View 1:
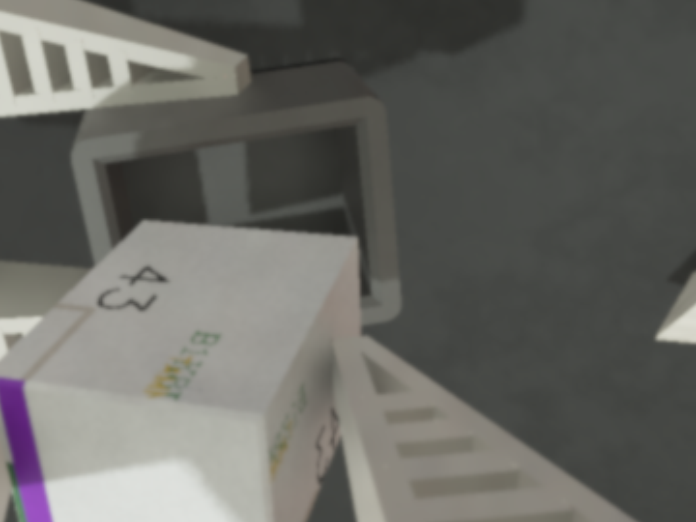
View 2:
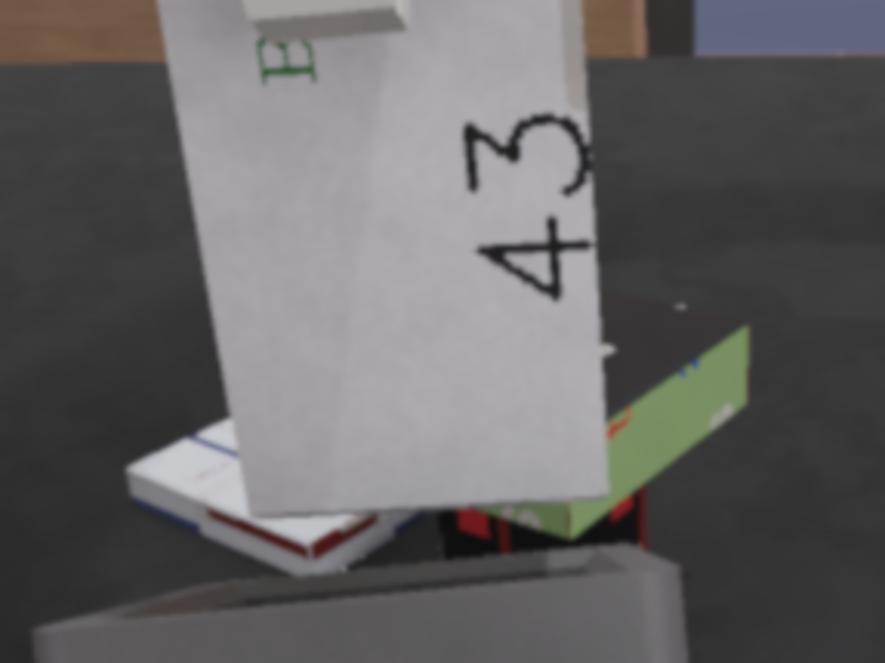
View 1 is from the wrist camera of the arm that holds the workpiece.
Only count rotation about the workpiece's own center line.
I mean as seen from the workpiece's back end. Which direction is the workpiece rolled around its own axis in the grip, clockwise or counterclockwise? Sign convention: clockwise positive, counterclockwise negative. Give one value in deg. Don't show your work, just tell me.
0
